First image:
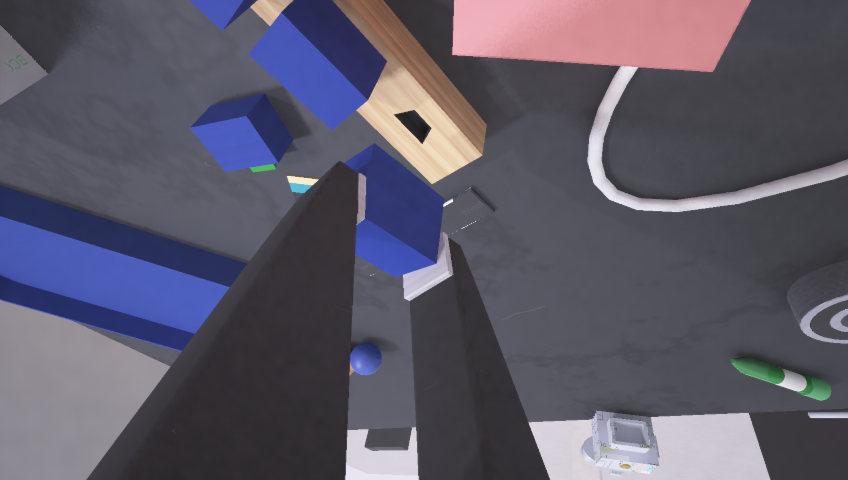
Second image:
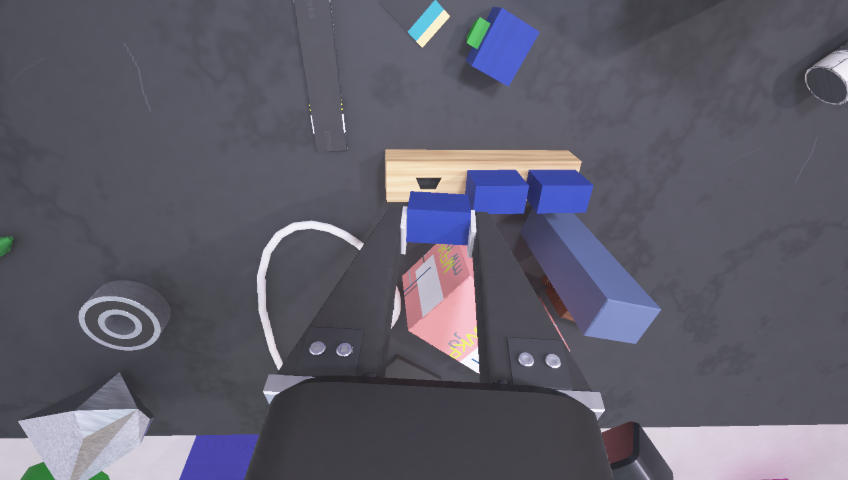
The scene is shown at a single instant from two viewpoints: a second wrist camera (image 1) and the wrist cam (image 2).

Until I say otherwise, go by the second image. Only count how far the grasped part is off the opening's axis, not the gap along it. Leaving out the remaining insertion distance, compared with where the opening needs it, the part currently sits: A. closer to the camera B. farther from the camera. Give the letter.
B
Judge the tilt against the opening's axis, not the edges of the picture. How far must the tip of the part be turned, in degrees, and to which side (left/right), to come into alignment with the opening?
6.8 degrees, left
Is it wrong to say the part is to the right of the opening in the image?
No
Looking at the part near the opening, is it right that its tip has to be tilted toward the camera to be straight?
Yes
